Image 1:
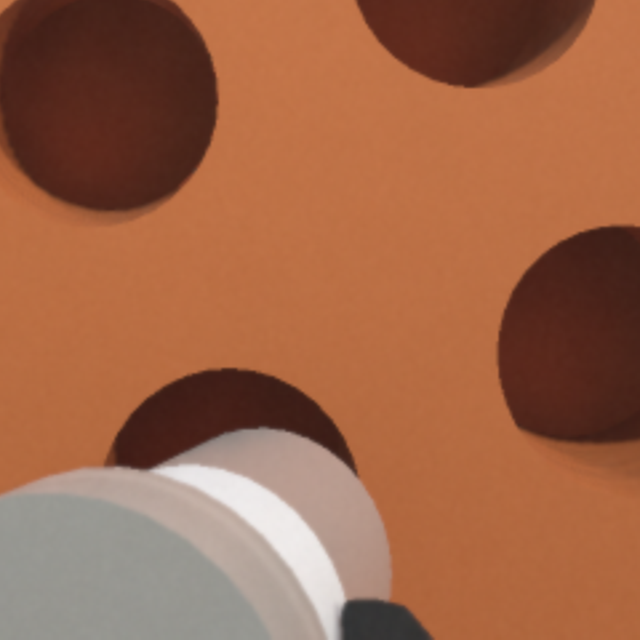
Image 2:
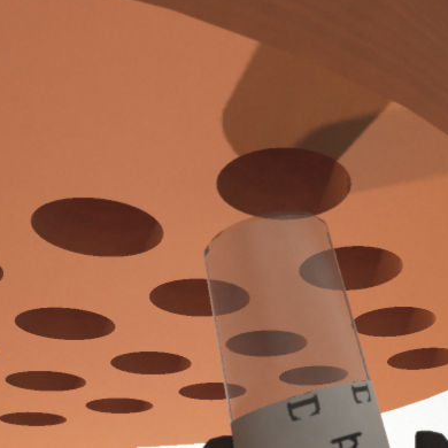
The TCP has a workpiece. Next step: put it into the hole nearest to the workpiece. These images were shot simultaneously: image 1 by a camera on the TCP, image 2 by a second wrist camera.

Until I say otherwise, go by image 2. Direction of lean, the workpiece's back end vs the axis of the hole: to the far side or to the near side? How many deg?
6° to the far side

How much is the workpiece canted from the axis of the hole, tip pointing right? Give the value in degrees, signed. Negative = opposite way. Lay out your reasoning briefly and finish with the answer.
Tip at [265, 236]
20 mm back along its center line: [299, 388]
If it were straight, that would be at [260, 391]
The difference has a component of 38.8 px right
At about 8.49 px/mm, that's 38.8 / 8.49 = 4.6 mm
Its back end leans asin(4.6 / 20) = 13° that way, so its tip points left
So: -13

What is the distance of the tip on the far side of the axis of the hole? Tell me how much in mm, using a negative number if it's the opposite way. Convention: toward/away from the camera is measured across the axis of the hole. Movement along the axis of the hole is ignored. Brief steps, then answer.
Image 2: tip at [265, 236], hole at [284, 186]
Image 1: tip at [267, 560], hole at [229, 505]
Let g be the gap along the axis, d the offset away from image 2's camera, and s the offset to the right in image 2
s ≈ -2.5 mm
In image 2 it looks 6.8 mm out along the axis: 0.85 g + 0.53 d + 0.01 s = 6.8
In image 1 it looks 3.5 mm out along the axis: 0.26 g - 0.96 d - 0.11 s = 3.5
Solving: g = 8.7 mm, d = -1.0 mm
So: -1.0
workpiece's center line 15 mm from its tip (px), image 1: [219, 610]
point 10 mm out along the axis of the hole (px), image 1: [231, 547]
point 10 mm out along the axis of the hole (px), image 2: [284, 248]
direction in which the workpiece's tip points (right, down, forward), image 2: [-0.27, -0.83, 0.49]
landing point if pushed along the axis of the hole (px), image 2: [267, 183]
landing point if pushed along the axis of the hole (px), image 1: [262, 522]

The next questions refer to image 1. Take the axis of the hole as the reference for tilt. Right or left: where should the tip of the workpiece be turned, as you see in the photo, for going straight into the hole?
left
